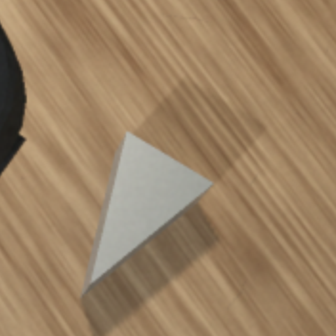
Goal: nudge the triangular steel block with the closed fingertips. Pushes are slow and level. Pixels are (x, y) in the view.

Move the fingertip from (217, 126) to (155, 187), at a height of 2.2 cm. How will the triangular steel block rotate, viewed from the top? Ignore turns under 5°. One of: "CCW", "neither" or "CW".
neither
